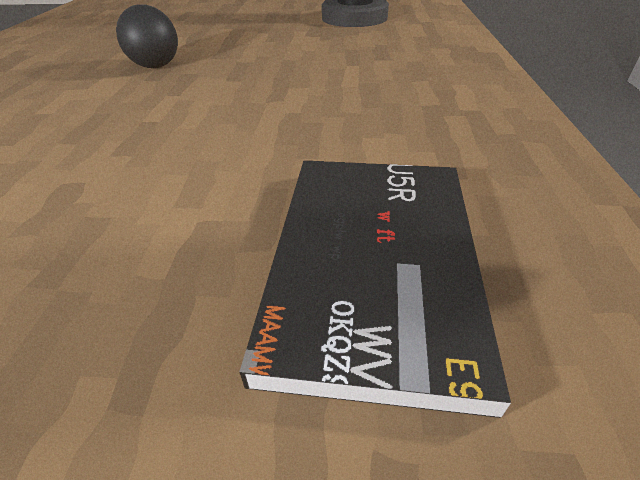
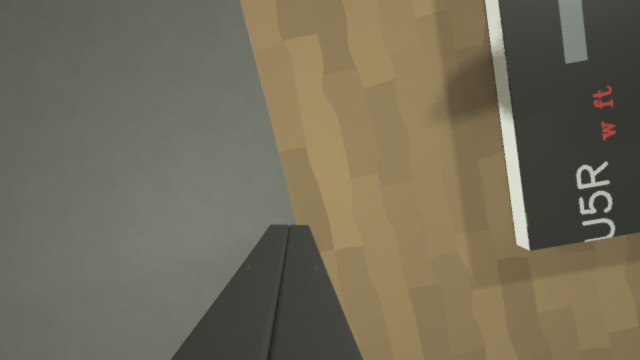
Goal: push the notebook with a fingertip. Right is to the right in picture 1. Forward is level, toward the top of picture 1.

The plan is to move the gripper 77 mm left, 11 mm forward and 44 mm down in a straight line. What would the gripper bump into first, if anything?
Nothing
